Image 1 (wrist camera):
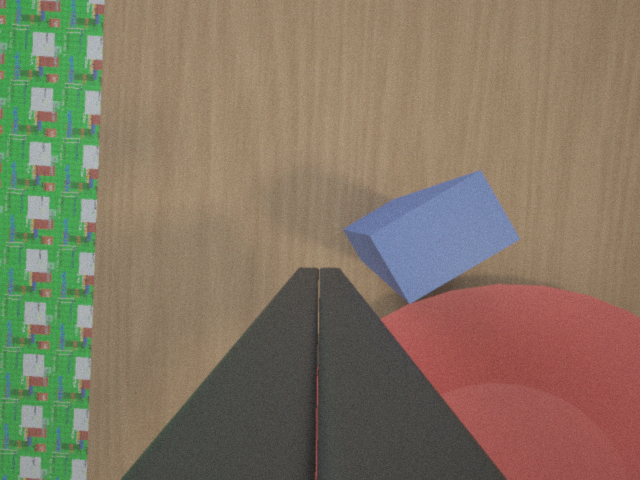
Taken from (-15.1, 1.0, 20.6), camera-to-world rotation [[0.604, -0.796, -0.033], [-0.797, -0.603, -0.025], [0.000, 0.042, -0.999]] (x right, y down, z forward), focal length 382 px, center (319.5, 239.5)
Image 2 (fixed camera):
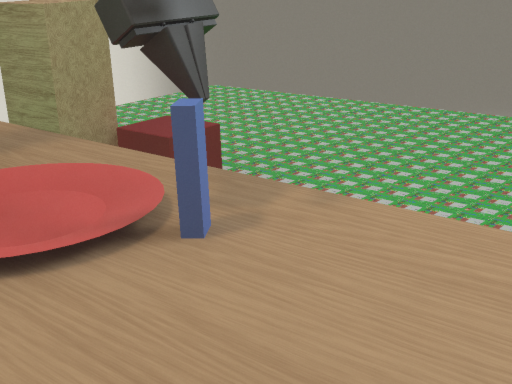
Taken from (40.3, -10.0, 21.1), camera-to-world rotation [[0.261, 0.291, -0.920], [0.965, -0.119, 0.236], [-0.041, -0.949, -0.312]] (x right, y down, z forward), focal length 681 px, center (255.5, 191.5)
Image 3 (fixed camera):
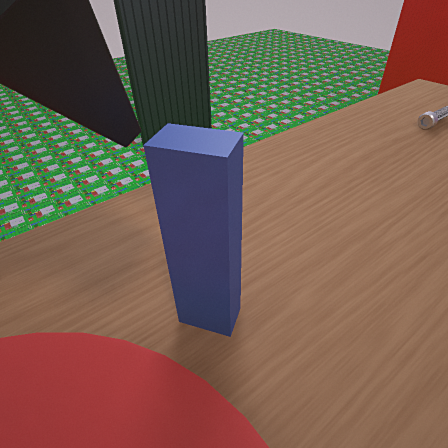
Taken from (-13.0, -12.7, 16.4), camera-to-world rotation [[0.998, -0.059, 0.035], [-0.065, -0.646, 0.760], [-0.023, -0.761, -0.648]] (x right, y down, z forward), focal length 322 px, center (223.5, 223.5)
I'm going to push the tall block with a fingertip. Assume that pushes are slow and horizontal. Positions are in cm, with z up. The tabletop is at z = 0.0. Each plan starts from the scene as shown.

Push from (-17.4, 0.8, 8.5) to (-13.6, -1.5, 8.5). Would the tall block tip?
Yes.

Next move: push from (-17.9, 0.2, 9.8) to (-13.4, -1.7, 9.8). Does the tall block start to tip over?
Yes.
